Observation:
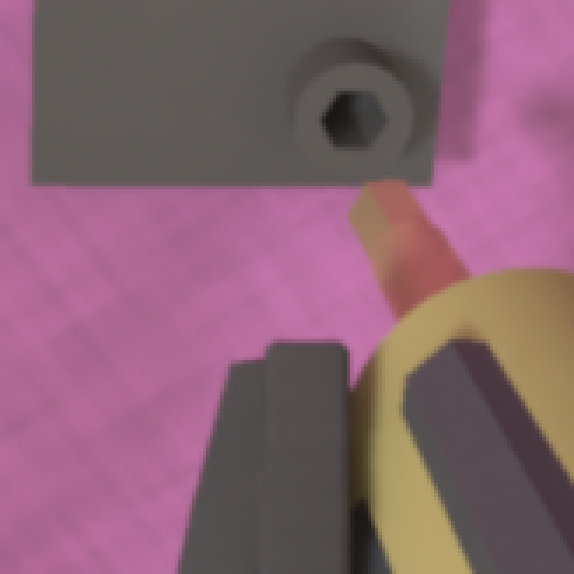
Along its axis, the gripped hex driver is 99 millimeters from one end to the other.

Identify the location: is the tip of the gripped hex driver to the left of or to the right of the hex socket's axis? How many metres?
0.000 m
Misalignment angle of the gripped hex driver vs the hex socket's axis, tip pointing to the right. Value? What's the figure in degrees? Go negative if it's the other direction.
-5
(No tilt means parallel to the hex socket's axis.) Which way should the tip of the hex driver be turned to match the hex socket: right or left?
Right
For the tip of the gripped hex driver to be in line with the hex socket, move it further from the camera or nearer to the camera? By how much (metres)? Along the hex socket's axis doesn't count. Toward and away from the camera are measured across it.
0.003 m further
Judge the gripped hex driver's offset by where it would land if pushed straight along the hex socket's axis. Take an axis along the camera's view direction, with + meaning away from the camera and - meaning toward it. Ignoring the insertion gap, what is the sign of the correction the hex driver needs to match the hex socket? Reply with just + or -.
+
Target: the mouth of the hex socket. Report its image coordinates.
(353,120)
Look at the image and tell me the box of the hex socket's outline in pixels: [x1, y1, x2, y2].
[320, 91, 386, 148]
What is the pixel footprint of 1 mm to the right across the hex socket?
8.7
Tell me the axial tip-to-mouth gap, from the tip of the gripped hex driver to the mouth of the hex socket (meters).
0.027
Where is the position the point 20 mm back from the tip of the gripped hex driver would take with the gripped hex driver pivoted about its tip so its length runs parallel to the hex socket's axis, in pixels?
(425,327)
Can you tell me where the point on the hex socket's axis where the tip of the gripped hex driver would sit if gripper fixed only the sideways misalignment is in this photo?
(396,234)
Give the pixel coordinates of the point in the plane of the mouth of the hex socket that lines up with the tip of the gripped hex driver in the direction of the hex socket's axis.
(342,99)
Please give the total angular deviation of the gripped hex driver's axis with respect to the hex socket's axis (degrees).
5
